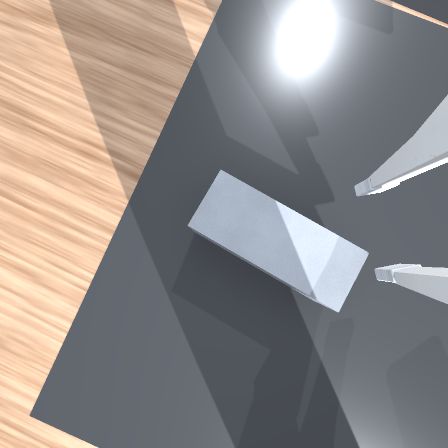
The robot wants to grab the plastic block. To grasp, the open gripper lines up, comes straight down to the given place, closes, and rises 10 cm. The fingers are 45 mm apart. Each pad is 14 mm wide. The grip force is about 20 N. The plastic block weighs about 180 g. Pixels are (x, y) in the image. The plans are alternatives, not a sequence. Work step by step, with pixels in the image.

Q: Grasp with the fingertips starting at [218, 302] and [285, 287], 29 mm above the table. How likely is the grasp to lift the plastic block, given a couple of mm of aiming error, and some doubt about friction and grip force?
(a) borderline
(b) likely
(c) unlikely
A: Way in: a finger hits the plastic block at [290, 277].
Answer: c

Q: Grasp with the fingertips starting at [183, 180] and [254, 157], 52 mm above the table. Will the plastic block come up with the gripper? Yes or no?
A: Way in: clear.
Between the pads: nothing. They close 3 mm short of it.
Answer: No
